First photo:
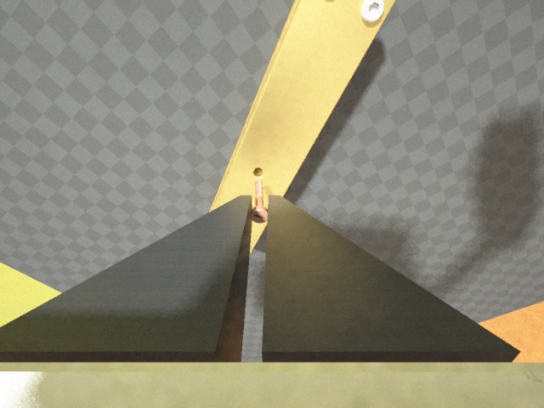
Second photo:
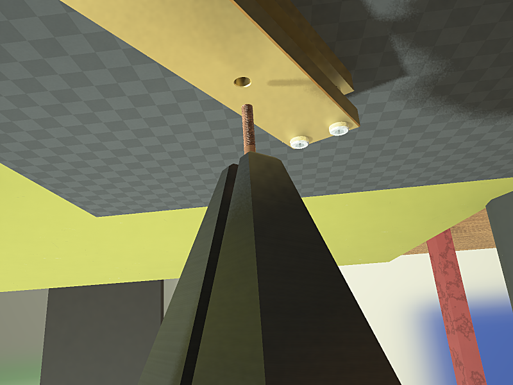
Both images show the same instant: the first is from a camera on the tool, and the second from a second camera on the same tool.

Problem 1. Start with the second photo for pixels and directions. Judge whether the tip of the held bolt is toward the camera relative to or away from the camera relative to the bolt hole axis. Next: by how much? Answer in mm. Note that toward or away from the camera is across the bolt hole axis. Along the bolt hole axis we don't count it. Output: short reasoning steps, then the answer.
The second photo: leading end at [247, 106], bolt hole at [242, 82]
The first photo: leading end at [258, 183], bolt hole at [258, 172]
Let g be the gap along the axis, d the offset away from the second photo's camera, and s the offset to the right in the second photo
s ≈ 0.7 mm
In the second photo it looks 6.2 mm out along the axis: 0.83 g + 0.56 d = 6.2
In the first photo it looks 0.0 mm across the axis (right is positive): -0.83 d + 0.55 s = 0.0
Solving: g = 7.2 mm, d = 0.5 mm
So: Away, 0.5 mm
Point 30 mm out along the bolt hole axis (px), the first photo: [258, 216]
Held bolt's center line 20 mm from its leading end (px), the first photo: [259, 212]
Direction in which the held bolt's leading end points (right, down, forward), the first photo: [-0.06, -0.55, 0.83]
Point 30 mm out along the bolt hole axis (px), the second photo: [250, 189]
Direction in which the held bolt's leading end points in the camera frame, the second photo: [-0.07, -0.93, 0.36]
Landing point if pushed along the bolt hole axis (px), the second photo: [245, 83]
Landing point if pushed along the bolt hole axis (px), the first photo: [258, 174]

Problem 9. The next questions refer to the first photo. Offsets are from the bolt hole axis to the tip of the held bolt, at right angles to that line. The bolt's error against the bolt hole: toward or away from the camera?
Away
